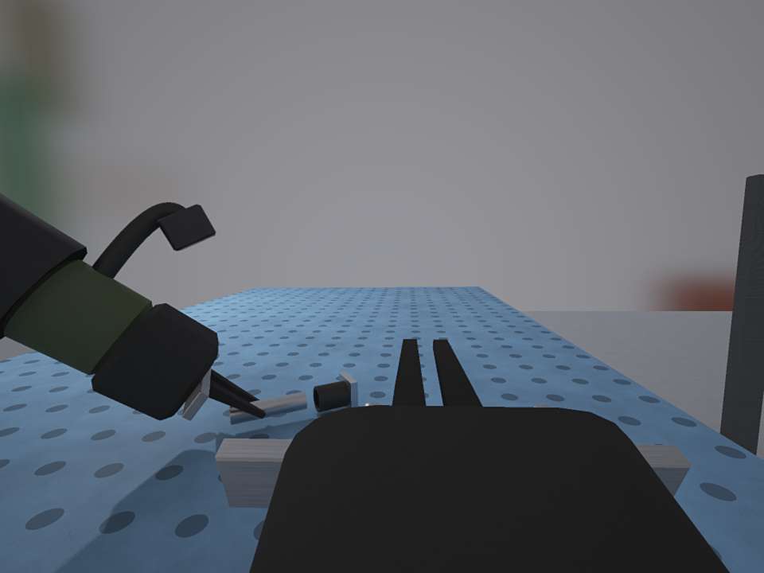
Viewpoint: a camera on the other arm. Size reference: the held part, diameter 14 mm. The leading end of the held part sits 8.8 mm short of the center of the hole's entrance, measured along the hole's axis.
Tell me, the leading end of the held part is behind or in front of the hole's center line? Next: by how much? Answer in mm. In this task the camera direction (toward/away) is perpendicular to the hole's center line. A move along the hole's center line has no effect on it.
Can't tell exactly from this view: probably between 1 mm in front and 13 mm behind. A closer look or another angle would help.
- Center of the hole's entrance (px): (316, 399)
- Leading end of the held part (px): (305, 400)
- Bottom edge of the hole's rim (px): (317, 408)
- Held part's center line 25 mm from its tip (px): (273, 406)
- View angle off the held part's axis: 80.2°
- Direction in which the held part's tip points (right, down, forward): [0.91, -0.07, 0.40]
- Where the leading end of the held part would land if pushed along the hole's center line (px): (315, 398)
